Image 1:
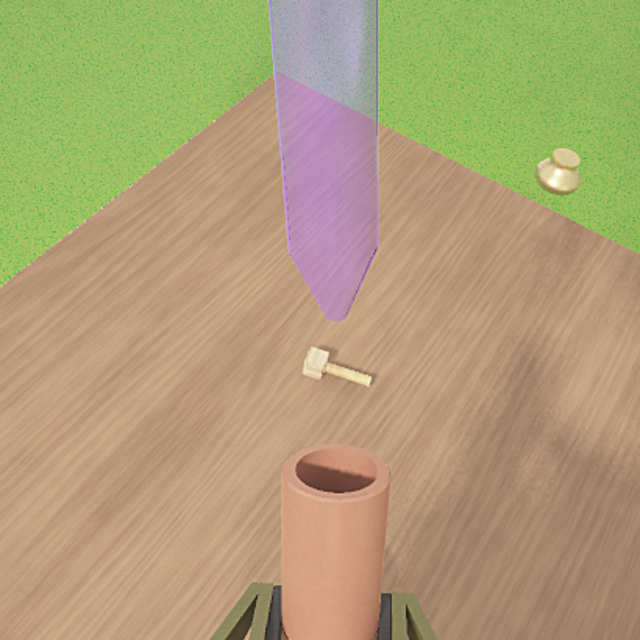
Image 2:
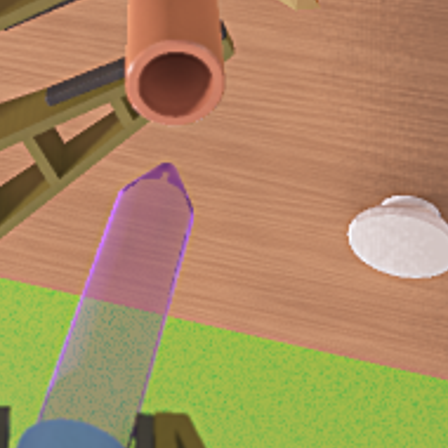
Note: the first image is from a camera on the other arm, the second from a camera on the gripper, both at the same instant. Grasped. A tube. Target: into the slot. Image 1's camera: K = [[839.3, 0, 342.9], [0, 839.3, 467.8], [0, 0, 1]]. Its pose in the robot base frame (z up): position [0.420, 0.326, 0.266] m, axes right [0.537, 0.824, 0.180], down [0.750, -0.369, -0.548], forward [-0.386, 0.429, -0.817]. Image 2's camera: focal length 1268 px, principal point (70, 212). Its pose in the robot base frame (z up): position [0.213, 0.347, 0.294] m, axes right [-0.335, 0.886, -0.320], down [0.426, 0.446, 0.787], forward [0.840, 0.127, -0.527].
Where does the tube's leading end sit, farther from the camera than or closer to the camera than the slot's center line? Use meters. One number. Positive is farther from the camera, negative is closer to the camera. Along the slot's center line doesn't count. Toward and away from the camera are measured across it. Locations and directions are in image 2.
0.000

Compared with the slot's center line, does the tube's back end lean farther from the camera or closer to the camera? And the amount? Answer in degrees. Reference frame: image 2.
farther, 1°
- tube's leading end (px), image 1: (336, 315)
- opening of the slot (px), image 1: (336, 469)
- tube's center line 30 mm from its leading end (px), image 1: (326, 76)
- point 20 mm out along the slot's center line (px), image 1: (342, 346)
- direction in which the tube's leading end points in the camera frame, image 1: [0.03, 0.74, 0.68]
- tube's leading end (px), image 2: (167, 169)
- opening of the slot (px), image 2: (175, 85)
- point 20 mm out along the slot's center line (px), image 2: (177, 153)
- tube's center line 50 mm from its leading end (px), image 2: (89, 415)
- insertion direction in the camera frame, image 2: [0.05, -0.59, 0.81]
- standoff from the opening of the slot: 0.025 m
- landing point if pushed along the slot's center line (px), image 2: (165, 83)
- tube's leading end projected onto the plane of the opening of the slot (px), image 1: (330, 474)
